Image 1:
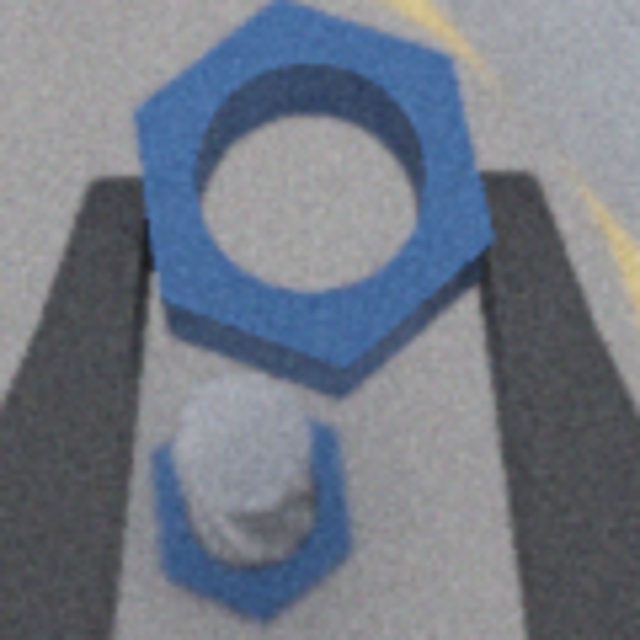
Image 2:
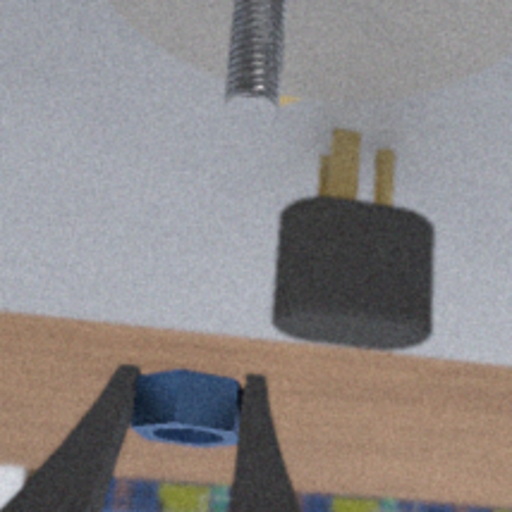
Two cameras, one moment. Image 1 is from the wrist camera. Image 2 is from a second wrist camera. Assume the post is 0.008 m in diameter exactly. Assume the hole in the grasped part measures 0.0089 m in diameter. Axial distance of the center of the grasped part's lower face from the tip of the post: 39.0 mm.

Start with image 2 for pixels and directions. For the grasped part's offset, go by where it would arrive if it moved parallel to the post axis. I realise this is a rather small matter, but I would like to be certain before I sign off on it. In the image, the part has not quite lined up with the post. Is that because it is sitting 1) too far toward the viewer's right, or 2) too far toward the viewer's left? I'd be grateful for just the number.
2
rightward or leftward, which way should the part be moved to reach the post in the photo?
rightward
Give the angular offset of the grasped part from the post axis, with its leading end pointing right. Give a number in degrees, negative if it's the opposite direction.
1
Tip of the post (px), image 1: (240, 437)
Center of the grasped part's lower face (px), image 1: (309, 221)
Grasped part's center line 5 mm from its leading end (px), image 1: (310, 186)
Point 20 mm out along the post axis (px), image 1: (227, 363)
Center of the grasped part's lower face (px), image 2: (194, 384)
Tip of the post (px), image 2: (250, 111)
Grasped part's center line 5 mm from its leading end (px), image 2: (189, 422)
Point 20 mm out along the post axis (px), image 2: (238, 244)
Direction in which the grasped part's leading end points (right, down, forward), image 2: [0.06, -0.95, 0.30]
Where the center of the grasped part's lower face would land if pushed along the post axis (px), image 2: (221, 115)
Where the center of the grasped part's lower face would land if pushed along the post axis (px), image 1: (311, 403)
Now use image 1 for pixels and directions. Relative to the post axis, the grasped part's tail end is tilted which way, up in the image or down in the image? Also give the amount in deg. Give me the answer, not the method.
0 deg
